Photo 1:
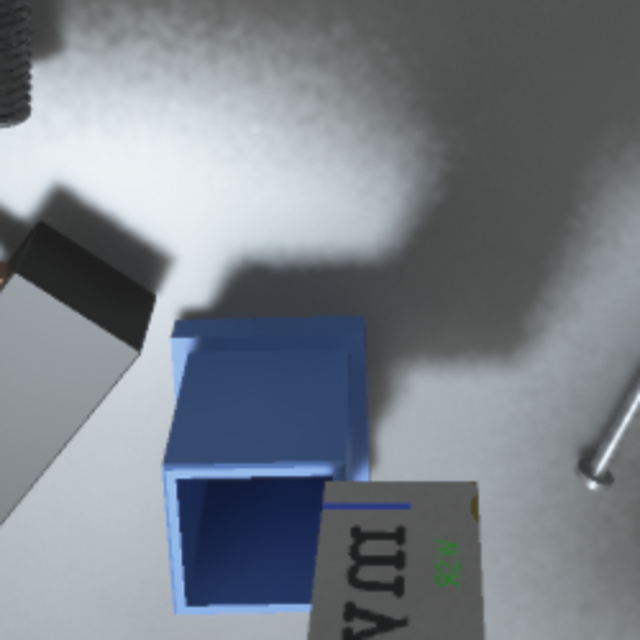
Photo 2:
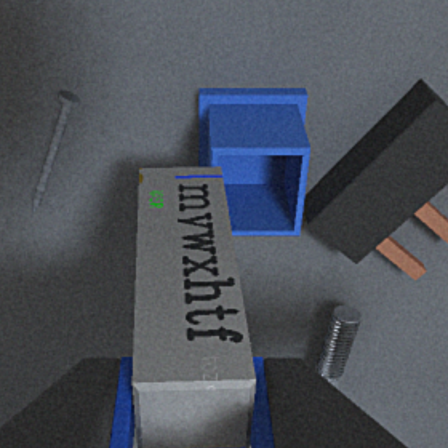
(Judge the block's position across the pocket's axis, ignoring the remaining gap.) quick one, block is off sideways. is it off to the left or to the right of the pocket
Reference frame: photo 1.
to the right
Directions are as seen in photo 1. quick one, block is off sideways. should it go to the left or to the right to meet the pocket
to the left
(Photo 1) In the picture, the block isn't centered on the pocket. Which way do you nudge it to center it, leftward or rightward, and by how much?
Leftward, 16 mm
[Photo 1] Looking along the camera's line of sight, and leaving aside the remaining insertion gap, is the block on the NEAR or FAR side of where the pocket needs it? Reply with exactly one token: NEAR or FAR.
NEAR
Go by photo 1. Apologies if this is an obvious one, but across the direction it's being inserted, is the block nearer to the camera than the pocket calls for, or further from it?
nearer
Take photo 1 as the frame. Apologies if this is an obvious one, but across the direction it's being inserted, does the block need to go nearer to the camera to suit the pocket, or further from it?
further
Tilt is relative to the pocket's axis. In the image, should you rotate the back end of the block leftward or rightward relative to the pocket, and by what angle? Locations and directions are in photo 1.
Rightward, 2°
